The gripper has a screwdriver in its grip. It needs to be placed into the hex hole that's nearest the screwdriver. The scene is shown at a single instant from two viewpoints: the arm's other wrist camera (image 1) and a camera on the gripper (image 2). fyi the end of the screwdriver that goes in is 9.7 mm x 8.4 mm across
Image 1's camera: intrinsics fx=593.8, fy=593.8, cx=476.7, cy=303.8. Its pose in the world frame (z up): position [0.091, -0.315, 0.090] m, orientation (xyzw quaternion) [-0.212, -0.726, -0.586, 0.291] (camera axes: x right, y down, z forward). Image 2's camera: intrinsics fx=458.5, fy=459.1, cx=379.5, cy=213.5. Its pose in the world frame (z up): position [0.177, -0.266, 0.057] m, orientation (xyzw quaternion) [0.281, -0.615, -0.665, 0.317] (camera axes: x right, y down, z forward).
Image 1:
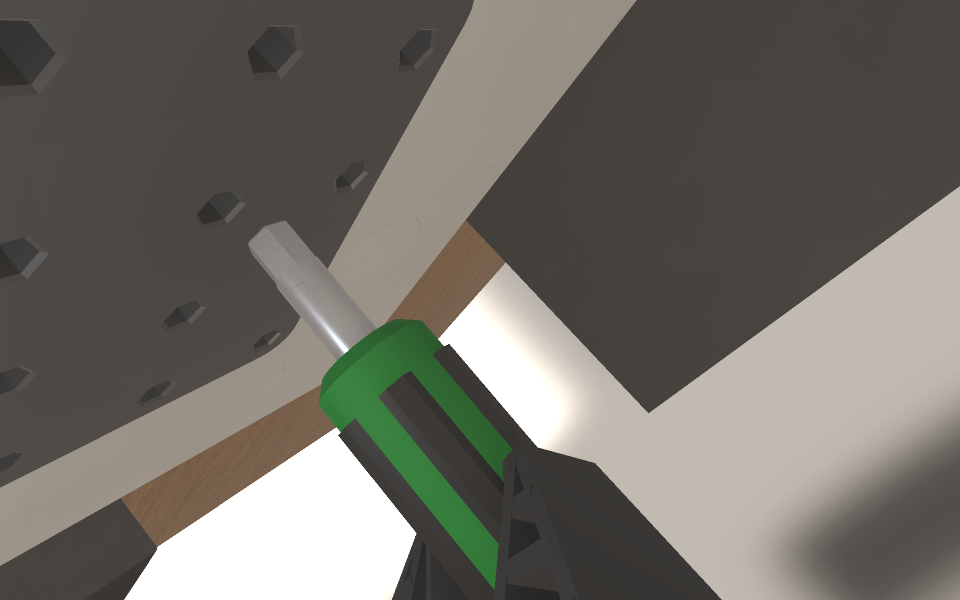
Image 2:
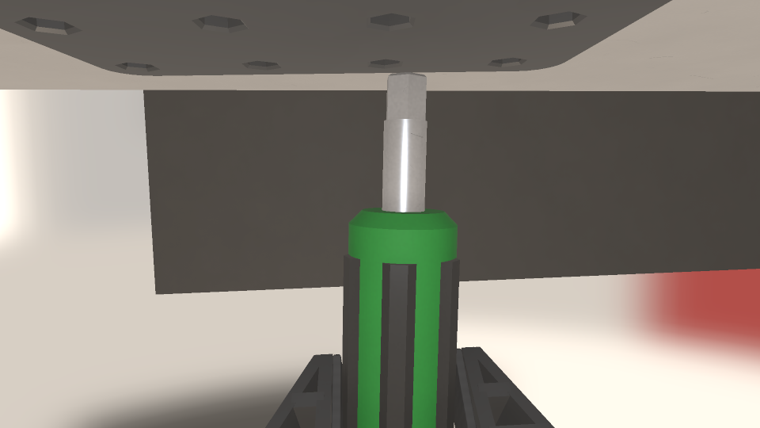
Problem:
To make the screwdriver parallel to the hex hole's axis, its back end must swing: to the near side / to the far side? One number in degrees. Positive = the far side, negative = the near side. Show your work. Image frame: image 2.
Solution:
If it were straight, the screwdriver would be seen about 78° from end-on
It's seen about 78° from end-on
Its back end leans 78 - 78 = 0°
=> 0
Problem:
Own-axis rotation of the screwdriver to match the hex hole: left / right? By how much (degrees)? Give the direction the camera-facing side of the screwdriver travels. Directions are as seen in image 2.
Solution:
left, 1°
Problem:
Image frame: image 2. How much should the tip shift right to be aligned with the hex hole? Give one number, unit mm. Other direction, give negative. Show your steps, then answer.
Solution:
Tip at (406, 76), hex hole at (390, 22)
Gap along the axis ≈ 11.1 mm
Pushed straight in, it lands at (405, 25)
Its miss has a component of 15.5 px right
Scale that way ≈ 4.55 px/mm
Offset = 15.5 / 4.55 = 3.4 mm
=> -3.4
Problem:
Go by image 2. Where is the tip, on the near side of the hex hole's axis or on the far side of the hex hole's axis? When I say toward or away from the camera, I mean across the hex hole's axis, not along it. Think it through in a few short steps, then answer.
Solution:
Image 2: tip at (406, 76), hex hole at (390, 22)
Image 1: tip at (266, 235), hex hole at (221, 209)
Let g be the gap along the axis, d the offset away from image 2's camera, and s the offset to the right in image 2
s ≈ 3.4 mm
In image 2 it looks 11.1 mm out along the axis: 0.95 g + 0.3 d = 11.1
In image 1 it looks 3.4 mm across the axis (right is positive): 0.82 d + 0.57 s = 3.4
Solving: g = 11.1 mm, d = 1.8 mm
=> far side
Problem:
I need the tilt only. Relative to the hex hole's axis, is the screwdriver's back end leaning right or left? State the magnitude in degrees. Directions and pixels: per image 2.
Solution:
left, 2°
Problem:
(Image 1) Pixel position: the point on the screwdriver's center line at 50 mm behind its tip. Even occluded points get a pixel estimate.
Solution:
(429, 432)
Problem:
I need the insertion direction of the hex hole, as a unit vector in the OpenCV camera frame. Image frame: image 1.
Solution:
[-0.67, -0.73, 0.15]
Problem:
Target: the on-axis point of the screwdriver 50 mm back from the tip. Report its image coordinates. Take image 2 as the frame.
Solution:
(401, 295)
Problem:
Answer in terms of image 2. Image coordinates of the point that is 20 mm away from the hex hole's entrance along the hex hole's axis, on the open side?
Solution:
(391, 116)
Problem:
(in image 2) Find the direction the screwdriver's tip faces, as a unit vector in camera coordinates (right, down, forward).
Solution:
[0.02, -1.00, -0.08]
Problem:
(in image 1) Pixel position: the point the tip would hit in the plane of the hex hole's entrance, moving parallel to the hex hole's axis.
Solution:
(232, 195)
